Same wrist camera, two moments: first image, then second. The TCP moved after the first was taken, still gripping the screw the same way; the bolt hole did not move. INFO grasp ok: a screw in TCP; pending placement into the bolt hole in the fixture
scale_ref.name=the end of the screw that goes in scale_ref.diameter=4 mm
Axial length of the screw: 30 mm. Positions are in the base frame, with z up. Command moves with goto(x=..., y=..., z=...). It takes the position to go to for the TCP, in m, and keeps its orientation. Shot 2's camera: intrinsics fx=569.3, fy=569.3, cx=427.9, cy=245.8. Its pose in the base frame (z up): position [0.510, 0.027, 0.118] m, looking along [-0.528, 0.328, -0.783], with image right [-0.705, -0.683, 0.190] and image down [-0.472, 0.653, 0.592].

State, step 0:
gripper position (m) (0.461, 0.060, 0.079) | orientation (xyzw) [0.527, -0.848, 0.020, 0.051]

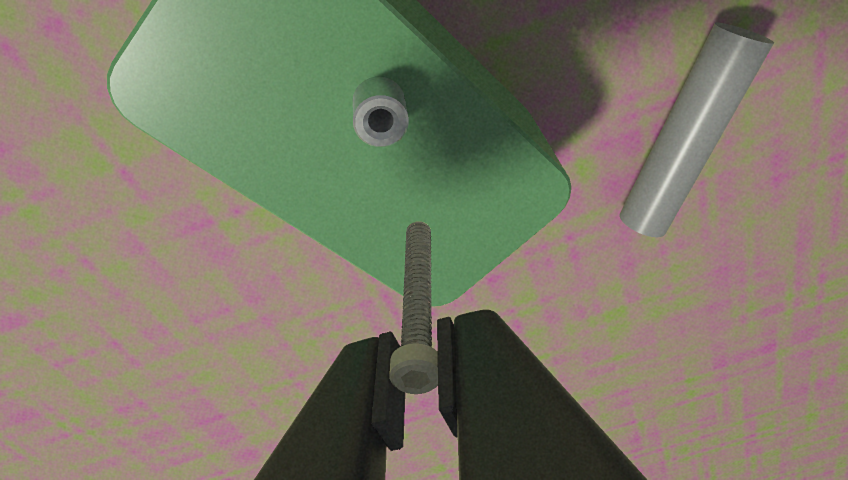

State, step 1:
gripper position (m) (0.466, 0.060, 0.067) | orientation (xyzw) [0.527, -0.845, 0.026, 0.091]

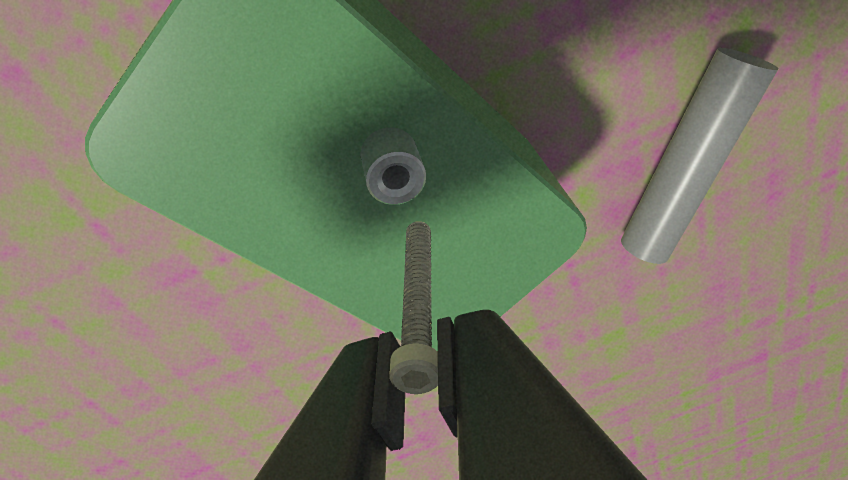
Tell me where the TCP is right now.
(0.466, 0.060, 0.067)
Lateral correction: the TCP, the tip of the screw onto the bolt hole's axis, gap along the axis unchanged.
goto(x=0.473, y=0.057, z=0.067)
